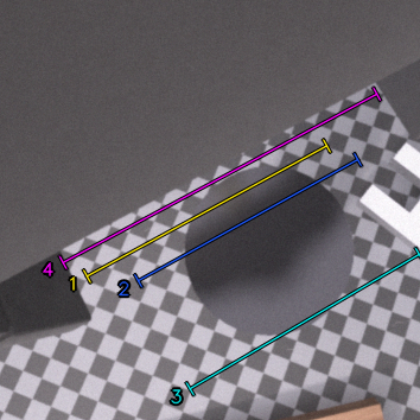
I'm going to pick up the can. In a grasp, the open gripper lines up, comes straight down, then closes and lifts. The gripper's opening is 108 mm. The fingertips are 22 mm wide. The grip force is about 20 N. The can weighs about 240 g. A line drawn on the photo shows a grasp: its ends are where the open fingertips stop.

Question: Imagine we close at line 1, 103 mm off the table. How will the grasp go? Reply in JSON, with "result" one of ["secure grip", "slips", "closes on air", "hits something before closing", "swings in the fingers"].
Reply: {"result": "slips"}
